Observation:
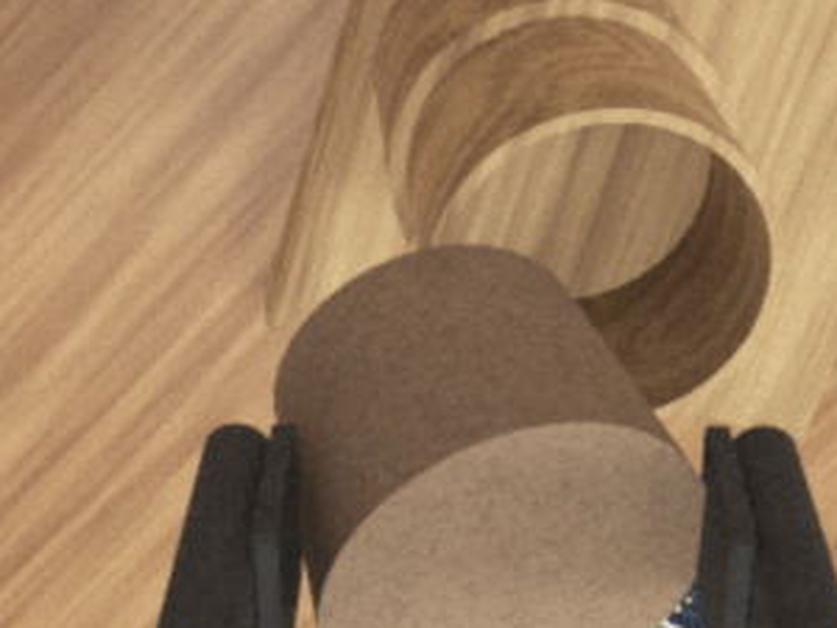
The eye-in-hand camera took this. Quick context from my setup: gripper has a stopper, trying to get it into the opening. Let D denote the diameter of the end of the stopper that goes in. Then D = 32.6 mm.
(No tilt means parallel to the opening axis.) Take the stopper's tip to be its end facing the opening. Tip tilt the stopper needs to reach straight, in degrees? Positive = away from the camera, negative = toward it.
+14°

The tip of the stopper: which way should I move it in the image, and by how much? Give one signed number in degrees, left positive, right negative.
-9°

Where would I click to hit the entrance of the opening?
(606, 277)

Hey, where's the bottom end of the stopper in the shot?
(430, 373)

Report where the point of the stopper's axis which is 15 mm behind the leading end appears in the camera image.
(478, 483)

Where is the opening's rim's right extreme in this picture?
(769, 234)

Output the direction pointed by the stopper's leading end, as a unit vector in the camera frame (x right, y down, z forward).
[-0.30, -0.55, 0.78]

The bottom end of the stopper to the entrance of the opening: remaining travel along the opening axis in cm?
0.8 cm

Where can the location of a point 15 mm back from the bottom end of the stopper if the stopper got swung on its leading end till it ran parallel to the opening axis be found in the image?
(444, 462)
